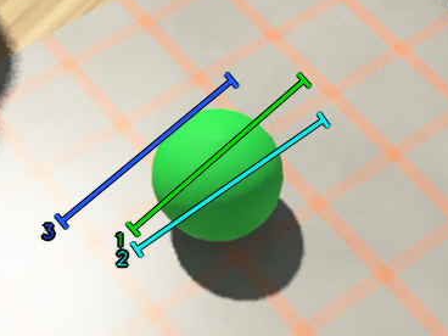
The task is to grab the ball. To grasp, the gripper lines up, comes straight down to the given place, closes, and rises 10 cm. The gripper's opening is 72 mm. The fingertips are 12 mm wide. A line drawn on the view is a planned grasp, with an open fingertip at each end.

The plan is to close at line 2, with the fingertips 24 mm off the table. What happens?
It's held firmly, and lifts cleanly.
